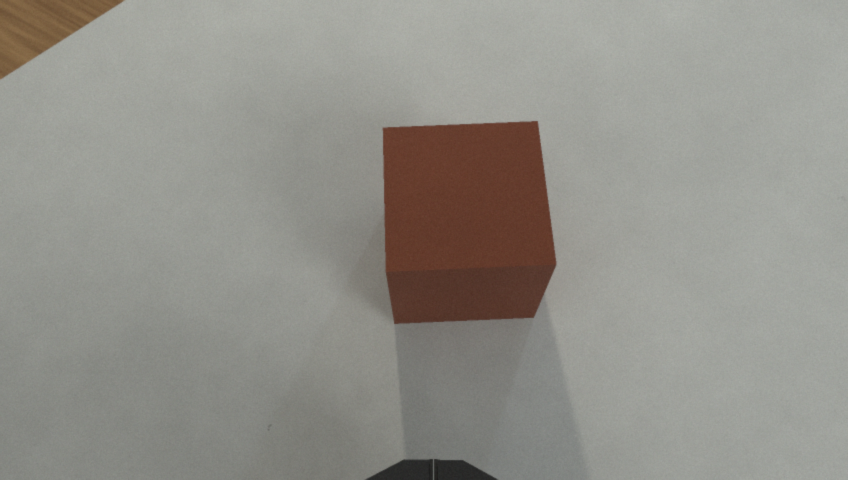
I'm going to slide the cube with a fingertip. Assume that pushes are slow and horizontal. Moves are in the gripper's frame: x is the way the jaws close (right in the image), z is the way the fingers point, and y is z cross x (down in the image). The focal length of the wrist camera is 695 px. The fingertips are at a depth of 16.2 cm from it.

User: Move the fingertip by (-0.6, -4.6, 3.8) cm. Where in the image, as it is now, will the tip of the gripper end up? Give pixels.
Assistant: (413, 239)

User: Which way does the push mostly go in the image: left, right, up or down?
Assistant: up

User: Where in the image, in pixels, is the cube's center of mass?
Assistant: (462, 227)

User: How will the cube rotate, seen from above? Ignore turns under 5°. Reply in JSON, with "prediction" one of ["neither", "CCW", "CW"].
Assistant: {"prediction": "CW"}

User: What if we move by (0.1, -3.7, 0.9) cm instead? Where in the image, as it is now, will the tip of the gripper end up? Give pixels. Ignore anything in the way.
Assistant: (437, 311)

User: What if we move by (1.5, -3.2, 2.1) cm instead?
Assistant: (494, 312)
